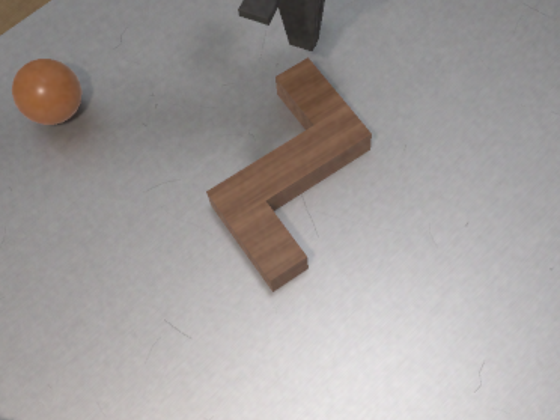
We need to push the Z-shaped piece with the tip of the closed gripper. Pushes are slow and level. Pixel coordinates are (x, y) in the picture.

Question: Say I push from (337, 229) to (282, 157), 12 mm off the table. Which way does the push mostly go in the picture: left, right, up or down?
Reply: up

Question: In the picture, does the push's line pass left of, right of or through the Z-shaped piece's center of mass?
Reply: Through it

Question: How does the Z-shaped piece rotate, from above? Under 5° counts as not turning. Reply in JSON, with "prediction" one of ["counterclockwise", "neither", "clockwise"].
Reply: {"prediction": "neither"}
